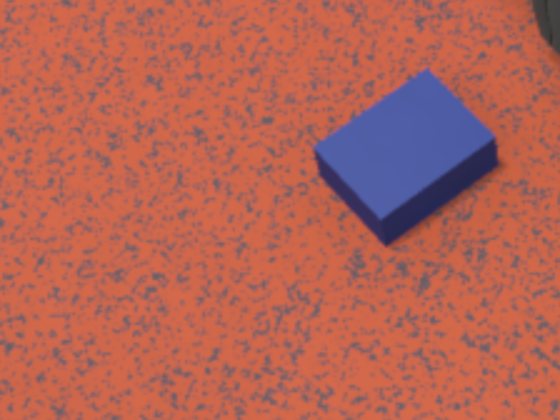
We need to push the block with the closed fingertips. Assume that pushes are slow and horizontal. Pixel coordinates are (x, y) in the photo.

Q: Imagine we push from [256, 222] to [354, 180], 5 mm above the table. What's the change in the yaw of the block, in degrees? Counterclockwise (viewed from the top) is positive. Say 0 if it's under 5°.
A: 0
